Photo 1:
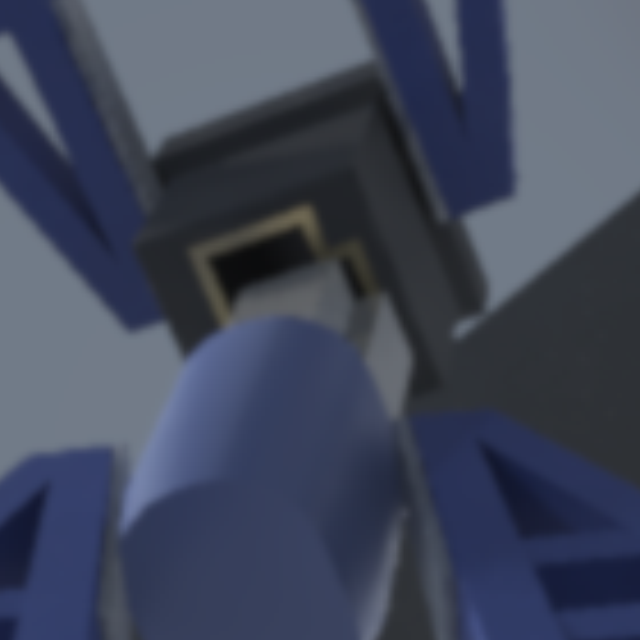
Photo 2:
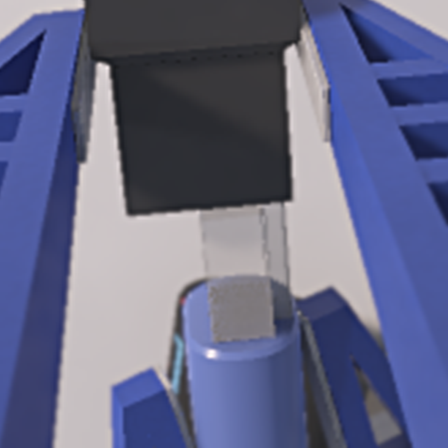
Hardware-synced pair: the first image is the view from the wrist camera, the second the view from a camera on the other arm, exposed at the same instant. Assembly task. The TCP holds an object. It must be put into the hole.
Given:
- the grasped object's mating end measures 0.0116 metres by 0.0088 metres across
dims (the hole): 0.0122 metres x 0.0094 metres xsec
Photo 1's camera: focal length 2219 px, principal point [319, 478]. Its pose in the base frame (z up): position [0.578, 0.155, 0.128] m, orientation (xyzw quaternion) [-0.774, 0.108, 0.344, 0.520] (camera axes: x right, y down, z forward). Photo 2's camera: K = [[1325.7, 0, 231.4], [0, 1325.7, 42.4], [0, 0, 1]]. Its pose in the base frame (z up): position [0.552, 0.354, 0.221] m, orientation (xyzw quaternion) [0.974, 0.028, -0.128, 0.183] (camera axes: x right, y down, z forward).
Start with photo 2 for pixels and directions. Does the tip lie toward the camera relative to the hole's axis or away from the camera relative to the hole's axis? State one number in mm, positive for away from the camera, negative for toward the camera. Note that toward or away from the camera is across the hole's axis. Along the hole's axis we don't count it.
2
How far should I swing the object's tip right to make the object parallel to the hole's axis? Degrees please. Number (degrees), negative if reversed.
0
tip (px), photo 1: [322, 350]
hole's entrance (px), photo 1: [287, 319]
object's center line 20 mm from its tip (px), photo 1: [283, 471]
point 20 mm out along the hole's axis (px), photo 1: [244, 435]
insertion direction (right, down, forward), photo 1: [0.12, -0.41, 0.90]
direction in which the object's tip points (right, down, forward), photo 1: [0.12, -0.41, 0.90]
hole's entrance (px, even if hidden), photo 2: [207, 171]
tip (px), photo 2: [229, 189]
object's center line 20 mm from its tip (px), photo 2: [243, 350]
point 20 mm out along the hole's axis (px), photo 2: [221, 336]
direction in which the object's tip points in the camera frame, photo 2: [-0.07, -0.93, -0.36]
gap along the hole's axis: 3 mm
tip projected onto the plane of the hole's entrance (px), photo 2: [227, 161]
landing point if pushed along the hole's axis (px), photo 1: [328, 332]
